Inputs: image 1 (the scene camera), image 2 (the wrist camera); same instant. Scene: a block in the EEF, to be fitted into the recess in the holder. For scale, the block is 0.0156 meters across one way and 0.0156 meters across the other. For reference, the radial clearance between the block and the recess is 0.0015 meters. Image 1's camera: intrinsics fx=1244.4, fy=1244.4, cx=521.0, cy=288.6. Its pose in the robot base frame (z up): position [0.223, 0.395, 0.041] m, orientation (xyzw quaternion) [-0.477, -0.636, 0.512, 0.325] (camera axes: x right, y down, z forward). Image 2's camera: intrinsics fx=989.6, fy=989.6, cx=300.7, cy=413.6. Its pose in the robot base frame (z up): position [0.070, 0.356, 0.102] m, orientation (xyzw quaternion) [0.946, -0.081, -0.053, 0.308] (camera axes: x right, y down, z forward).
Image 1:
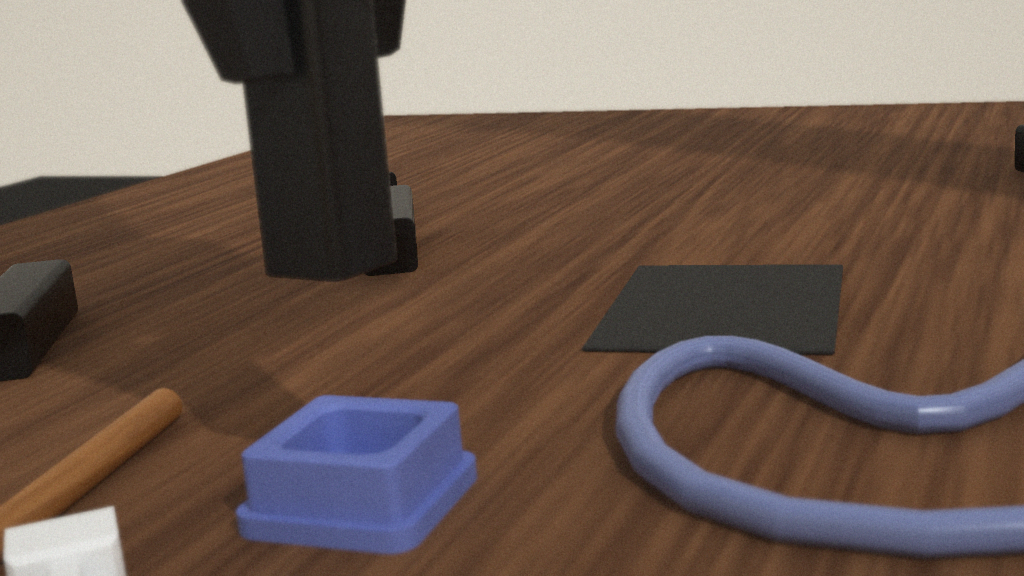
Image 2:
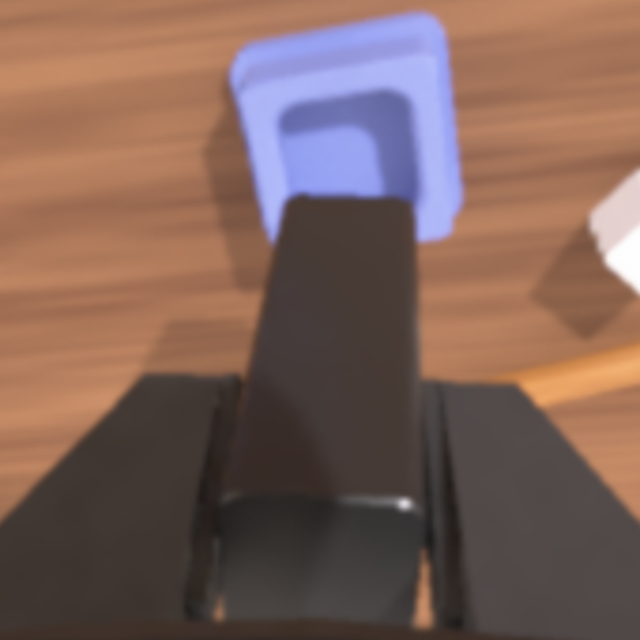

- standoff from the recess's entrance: 26.1 mm
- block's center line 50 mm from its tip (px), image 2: (320, 558)
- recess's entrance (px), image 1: (353, 427)

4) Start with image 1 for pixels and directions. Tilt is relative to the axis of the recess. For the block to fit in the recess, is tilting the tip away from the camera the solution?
Yes

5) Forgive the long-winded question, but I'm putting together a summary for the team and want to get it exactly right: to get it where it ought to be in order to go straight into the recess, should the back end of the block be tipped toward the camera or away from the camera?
Toward

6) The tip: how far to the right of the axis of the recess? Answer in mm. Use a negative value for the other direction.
-0.3

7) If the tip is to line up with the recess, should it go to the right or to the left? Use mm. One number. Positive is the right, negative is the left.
0.3
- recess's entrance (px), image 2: (349, 165)

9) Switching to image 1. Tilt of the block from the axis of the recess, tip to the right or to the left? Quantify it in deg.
left, 1°
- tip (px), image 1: (332, 268)
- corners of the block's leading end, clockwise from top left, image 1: (259, 276), (325, 254), (403, 259), (339, 282)
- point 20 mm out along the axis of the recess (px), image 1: (338, 306)

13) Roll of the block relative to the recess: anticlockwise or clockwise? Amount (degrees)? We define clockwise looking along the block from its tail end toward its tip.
clockwise, 11°
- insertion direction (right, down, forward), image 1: [0.08, 0.96, 0.26]
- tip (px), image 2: (347, 254)
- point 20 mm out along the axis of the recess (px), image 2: (347, 229)
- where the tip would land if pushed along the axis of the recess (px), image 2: (349, 168)
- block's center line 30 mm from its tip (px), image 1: (310, 70)
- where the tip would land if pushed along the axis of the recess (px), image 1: (351, 427)
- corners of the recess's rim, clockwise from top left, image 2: (270, 111), (407, 88), (423, 216), (296, 235)
